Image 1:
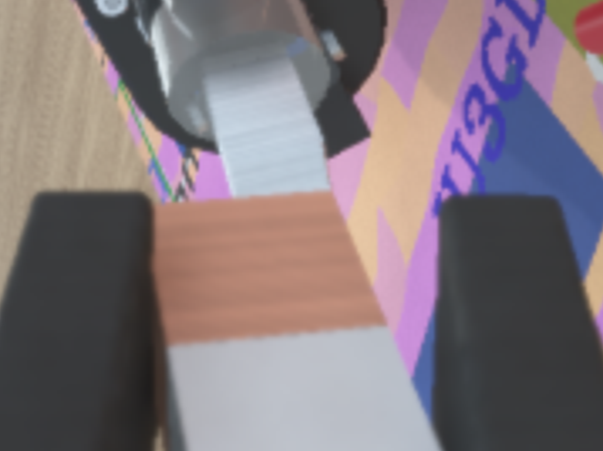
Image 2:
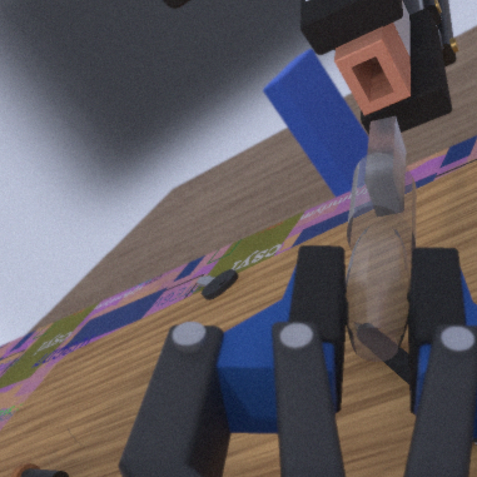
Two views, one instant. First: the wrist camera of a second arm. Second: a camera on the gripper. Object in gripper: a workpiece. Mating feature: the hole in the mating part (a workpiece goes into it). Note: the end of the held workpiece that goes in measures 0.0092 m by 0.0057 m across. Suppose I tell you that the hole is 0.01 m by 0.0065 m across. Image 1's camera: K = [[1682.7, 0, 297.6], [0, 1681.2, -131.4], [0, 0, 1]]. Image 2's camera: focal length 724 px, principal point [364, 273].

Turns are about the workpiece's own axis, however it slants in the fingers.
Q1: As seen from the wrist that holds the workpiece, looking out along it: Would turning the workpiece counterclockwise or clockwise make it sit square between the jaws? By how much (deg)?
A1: 16° clockwise
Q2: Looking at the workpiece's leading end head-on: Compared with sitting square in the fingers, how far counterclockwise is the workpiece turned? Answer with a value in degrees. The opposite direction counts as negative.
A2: -16
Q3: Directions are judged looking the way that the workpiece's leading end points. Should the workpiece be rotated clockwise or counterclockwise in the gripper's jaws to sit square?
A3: clockwise
